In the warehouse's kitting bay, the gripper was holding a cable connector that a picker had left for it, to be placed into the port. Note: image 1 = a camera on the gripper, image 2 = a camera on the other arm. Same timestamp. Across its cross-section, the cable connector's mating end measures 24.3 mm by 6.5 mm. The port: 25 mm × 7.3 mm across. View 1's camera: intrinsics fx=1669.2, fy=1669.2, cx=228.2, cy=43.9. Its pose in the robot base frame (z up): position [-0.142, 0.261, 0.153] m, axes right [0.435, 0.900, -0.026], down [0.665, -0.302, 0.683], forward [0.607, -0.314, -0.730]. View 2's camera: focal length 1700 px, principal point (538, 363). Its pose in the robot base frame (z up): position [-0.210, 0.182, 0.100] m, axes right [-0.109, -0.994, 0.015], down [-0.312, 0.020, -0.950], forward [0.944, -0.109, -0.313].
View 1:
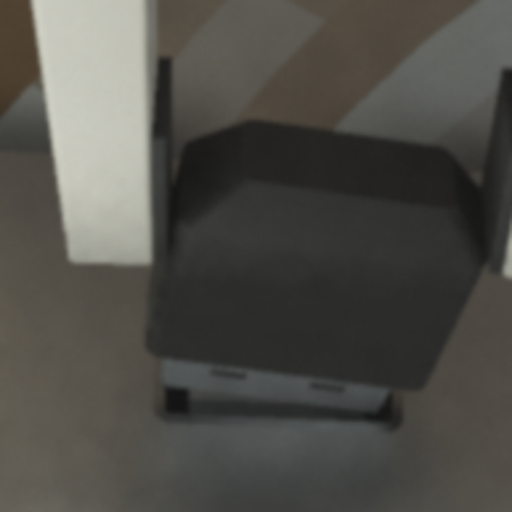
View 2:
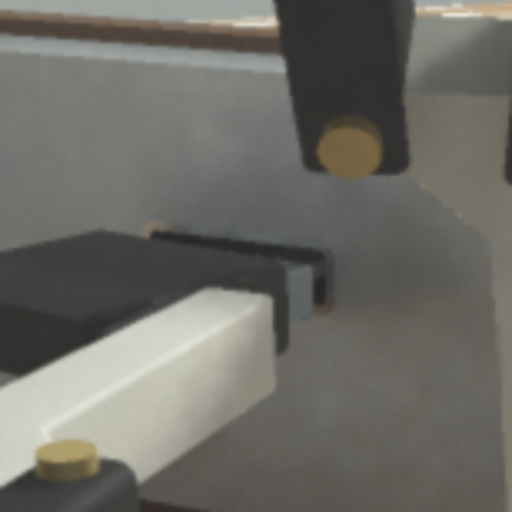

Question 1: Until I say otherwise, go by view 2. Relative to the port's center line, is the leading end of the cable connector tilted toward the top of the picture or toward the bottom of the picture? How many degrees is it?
5.9° down
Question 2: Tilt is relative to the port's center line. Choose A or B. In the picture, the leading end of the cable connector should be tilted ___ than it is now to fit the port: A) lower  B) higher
B
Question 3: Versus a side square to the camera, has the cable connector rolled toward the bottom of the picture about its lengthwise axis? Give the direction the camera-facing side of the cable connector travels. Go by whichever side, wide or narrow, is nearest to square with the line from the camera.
Yes
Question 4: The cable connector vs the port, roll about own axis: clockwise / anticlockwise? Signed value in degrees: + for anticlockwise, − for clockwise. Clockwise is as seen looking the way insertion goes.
-0.1
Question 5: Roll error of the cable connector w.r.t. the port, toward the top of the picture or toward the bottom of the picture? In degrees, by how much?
0.1° down
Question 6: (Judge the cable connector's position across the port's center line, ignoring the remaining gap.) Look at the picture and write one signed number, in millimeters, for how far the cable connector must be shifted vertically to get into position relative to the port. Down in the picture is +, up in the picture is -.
-1 mm
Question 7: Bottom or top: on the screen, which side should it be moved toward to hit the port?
top
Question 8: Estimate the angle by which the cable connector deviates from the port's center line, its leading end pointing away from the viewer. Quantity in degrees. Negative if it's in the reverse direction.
-6.5
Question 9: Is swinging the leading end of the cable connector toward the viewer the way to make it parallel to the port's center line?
No
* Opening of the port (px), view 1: (278, 390)
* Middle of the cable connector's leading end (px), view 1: (271, 374)
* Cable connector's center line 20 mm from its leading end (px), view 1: (310, 266)
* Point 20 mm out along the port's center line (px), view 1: (289, 275)
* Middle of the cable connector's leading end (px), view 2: (235, 277)
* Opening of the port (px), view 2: (236, 267)
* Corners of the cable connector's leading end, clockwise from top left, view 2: (159, 238), (314, 265), (314, 318), (160, 288)
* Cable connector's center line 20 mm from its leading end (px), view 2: (120, 309)
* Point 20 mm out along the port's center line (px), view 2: (144, 308)
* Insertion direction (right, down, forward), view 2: [0.37, -0.29, 0.88]
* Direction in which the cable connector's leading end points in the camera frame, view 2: [0.50, -0.22, 0.84]
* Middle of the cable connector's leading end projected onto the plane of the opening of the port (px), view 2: (243, 273)
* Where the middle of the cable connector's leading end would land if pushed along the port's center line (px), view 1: (270, 385)
